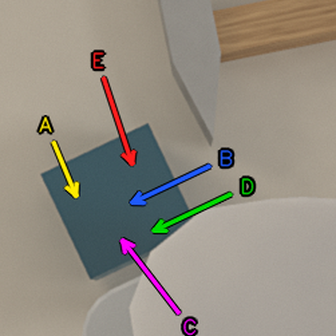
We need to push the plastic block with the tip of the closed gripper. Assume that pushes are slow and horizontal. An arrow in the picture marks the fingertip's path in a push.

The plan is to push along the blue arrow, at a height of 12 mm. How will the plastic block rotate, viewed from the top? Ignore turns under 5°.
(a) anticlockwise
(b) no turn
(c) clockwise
b
